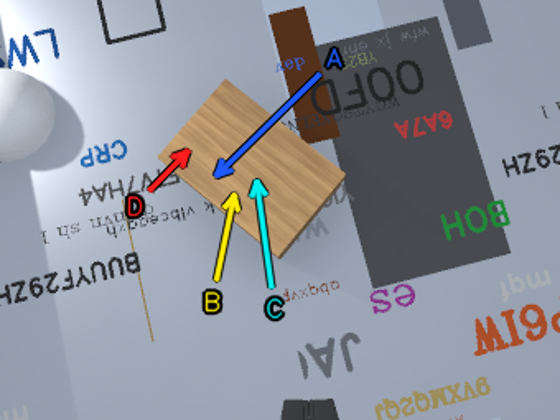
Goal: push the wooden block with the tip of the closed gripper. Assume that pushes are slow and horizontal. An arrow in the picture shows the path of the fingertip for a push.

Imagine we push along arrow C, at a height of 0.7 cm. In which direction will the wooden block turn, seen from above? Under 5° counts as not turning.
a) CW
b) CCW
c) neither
b
